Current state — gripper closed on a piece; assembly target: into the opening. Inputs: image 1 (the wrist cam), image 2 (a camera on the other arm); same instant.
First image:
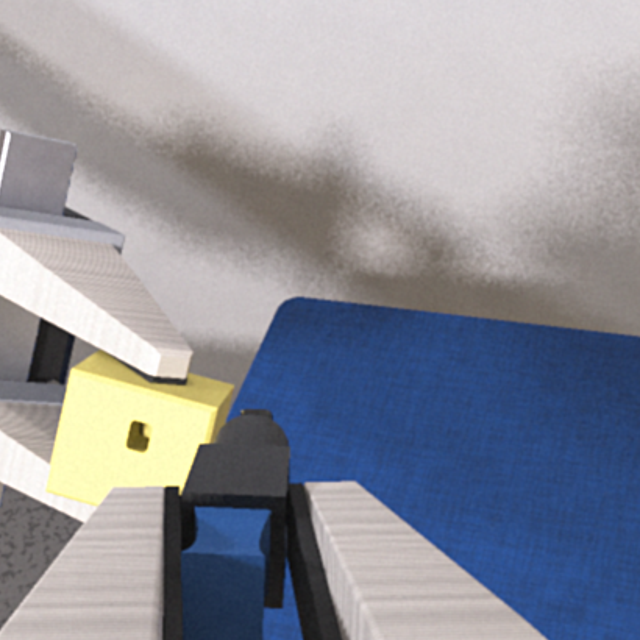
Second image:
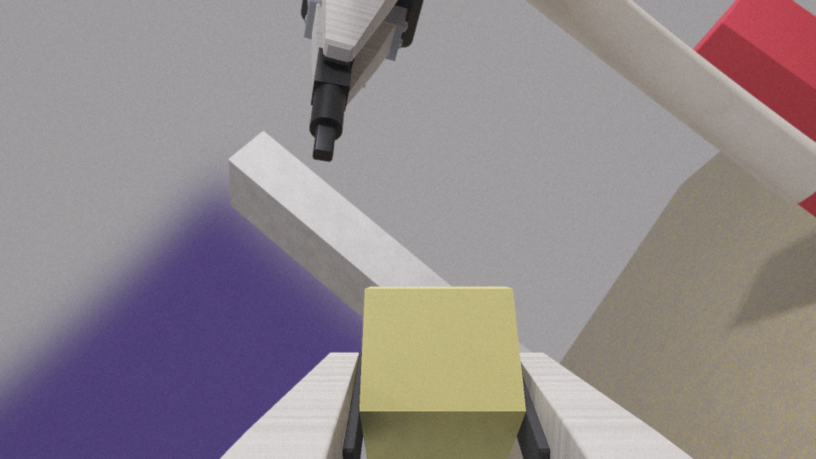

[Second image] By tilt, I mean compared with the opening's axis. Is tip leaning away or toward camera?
toward
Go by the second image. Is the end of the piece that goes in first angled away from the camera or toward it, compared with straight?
toward
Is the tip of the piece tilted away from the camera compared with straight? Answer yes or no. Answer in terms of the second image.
no
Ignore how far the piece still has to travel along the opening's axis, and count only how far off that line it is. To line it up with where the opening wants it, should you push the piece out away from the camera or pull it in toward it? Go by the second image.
Pull in
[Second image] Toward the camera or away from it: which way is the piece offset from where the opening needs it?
Away
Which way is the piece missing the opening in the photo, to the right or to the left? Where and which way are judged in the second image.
It's missing it to the left.
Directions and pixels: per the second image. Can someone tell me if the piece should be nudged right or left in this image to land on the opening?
It should be nudged right.
